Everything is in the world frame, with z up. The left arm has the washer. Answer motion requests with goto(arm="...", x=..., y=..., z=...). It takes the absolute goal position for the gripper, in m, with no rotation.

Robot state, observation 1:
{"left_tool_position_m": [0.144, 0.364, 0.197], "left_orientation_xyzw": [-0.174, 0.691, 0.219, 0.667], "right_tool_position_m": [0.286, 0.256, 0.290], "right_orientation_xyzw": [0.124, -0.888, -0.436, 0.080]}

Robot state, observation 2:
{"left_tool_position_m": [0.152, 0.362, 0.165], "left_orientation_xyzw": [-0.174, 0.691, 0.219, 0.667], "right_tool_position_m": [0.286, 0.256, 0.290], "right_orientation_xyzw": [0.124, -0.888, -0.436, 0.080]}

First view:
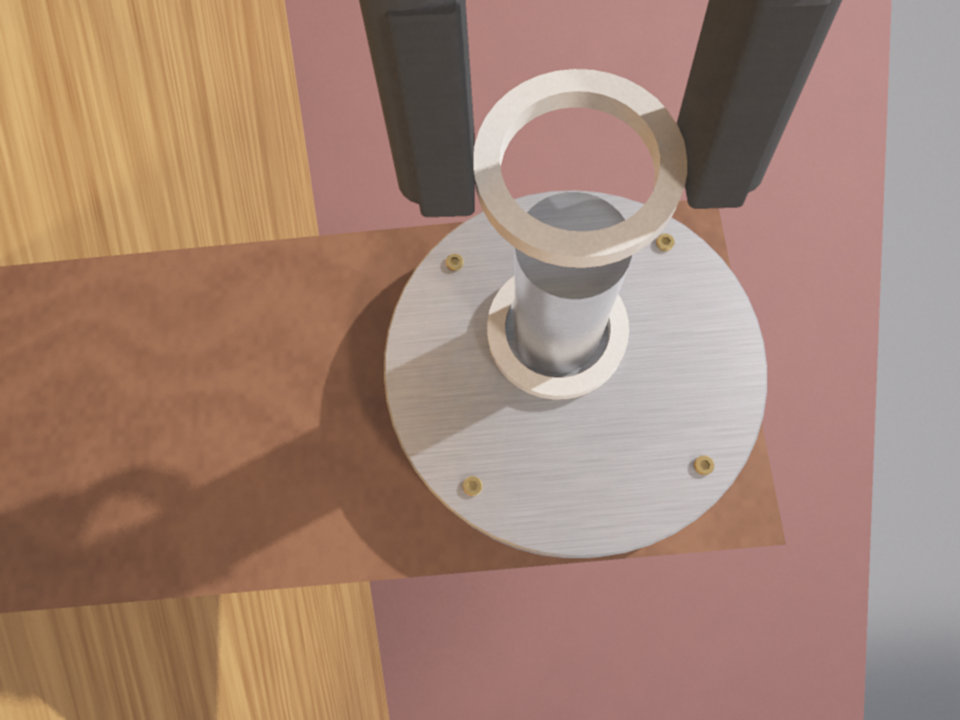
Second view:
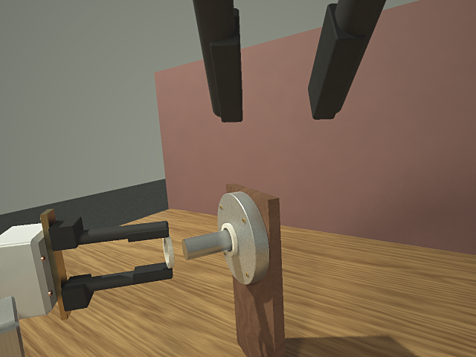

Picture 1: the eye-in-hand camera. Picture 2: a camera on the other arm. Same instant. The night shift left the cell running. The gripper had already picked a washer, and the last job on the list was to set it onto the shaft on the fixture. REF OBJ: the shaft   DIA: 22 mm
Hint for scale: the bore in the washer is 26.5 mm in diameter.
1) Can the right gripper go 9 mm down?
goto(arm="right", x=0.286, y=0.256, z=0.281)

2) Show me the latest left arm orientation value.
[-0.174, 0.691, 0.219, 0.667]

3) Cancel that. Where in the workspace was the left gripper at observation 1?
[0.144, 0.364, 0.197]
